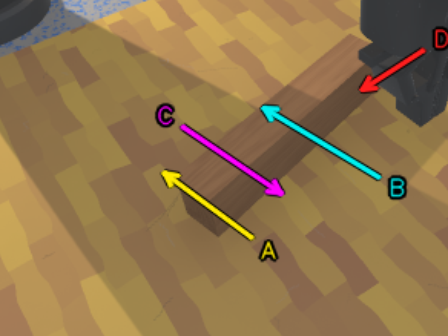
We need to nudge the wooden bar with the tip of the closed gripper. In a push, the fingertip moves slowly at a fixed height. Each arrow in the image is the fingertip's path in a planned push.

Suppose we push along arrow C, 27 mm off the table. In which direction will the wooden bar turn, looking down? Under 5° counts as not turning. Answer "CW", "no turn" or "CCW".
CCW

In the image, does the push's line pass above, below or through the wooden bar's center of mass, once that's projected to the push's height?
Below it

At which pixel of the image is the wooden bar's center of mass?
[290, 126]

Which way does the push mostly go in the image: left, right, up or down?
right

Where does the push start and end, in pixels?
From [183, 127] to [280, 193]
